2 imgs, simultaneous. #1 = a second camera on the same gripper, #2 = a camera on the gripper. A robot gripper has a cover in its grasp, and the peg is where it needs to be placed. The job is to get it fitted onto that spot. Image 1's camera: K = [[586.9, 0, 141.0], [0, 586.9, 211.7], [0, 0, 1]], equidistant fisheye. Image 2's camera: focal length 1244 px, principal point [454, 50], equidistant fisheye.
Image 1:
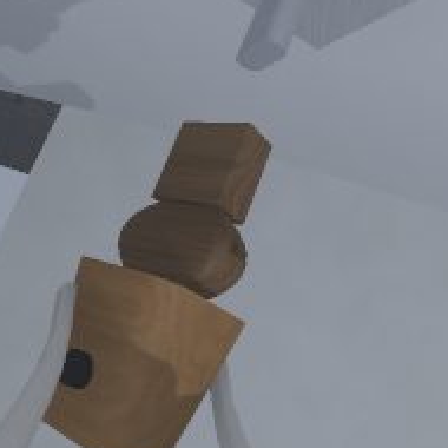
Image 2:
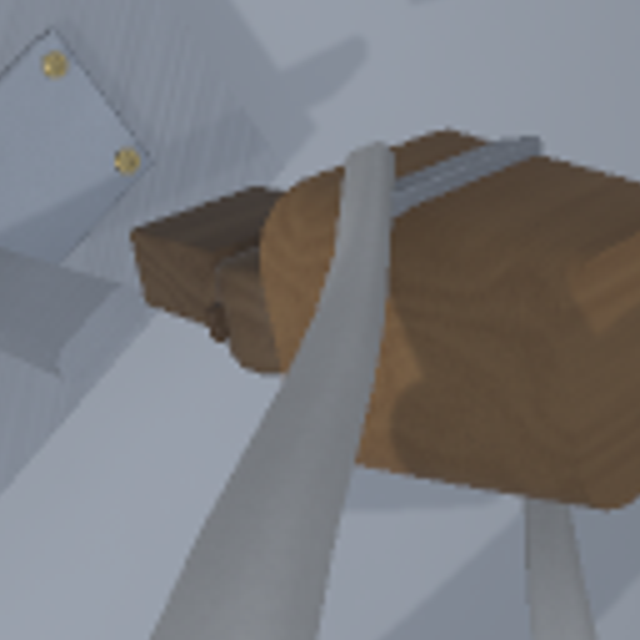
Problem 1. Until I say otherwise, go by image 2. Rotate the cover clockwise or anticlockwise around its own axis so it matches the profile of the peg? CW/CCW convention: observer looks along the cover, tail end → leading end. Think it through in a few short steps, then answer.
Across its leading end, its midline runs from [194, 206] to [210, 281]
Matched to the peg, that would run from [180, 215] to [224, 271]
So it's rolled about 27° clockwise
So: anticlockwise
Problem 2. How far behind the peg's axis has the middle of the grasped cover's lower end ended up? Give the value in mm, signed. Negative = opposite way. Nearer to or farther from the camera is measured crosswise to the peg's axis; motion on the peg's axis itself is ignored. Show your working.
Image 2: leading end at [202, 244], peg at [102, 334]
Image 1: leading end at [226, 133], peg at [260, 56]
Let g be the gap along the axis, d the offset away from image 2's camera, and s the offset downward in image 2
s ≈ -17.5 mm
In image 2 it looks 9.9 mm out along the axis: 0.5 g + 0.86 d + 0.08 s = 9.9
In image 1 it looks 22.3 mm out along the axis: 0.87 g + 0.09 d - 0.48 s = 22.3
Solving: g = 15.6 mm, d = 4.1 mm
So: 4.1
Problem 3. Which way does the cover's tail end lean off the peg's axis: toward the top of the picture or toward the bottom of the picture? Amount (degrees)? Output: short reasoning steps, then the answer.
Leading end at [202, 244]
50 mm back along its center line: [424, 299]
If it were straight, that would be at [432, 287]
The difference has a component of 14.0 px toward the bottom of the picture
At about 8.4 px/mm, that's 14.0 / 8.4 = 1.7 mm
Its tail end leans asin(1.7 / 50) = 2° that way, so its leading end points toward the top of the picture
So: 2° down
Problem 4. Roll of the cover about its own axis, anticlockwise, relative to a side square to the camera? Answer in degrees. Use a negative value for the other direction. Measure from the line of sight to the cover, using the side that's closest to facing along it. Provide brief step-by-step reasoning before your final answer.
Across its leading end, its midline runs from [194, 206] to [210, 281]
Square to the camera, that would run from [212, 205] to [193, 282]
So it's rolled about 30° anticlockwise
So: 30
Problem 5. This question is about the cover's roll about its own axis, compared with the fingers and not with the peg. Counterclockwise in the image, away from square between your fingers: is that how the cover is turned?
No
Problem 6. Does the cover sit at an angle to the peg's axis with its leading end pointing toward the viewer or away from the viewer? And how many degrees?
1° away
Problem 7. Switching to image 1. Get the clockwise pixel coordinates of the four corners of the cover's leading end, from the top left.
[181, 121], [251, 122], [273, 146], [206, 143]
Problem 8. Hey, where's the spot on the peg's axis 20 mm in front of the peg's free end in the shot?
[232, 125]
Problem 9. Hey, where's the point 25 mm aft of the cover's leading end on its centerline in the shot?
[192, 218]
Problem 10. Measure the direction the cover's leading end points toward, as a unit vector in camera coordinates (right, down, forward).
[0.39, -0.90, 0.22]
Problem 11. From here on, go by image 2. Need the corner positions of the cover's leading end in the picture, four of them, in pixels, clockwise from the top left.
[127, 229], [257, 183], [272, 256], [145, 306]
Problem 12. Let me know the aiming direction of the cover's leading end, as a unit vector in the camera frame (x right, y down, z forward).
[-0.68, -0.01, 0.73]
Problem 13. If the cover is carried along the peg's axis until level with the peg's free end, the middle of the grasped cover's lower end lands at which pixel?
[150, 233]
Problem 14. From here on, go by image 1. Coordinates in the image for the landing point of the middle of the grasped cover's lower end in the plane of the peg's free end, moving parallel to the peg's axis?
[246, 85]
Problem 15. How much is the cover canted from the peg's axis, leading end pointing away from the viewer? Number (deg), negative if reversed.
2
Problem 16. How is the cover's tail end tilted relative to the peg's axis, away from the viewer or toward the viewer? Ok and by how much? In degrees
2° toward
